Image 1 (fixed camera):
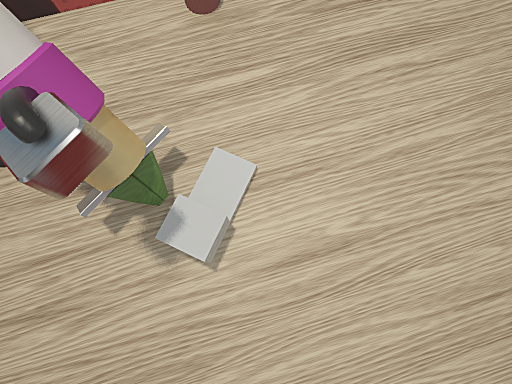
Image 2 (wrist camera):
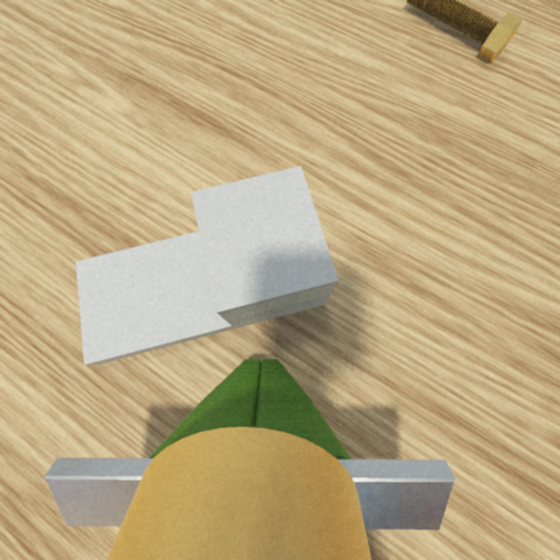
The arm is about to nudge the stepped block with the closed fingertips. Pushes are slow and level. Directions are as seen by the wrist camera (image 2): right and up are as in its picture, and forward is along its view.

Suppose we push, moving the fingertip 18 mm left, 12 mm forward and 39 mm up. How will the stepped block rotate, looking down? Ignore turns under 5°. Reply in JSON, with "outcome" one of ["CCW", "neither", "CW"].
{"outcome": "CW"}
